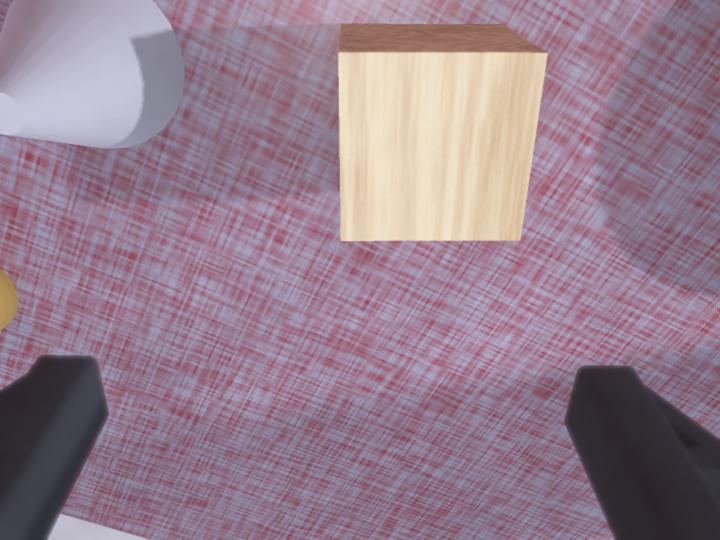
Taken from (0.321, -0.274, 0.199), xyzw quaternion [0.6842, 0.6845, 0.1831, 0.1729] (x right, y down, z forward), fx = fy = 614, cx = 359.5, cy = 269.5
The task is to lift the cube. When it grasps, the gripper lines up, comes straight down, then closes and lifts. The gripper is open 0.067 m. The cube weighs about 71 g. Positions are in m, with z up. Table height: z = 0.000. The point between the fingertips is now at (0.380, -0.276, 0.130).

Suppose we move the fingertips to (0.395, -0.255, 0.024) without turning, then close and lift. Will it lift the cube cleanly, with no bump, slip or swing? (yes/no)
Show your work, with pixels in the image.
Open fingertips: (305, 199) and (521, 205)
Their height above the table: 0.024 m
Way in: clear.
The fingers overlap it by 0.025 m from their tips.
Width at the pads: 0.048 m
Once gripped, the pads press on it head-on.
Weight: about 71 g
Center of mass: (426, 126), 0.024 m horizontally from the middle of where it's gripped
The pads can hold that.
Answer: yes
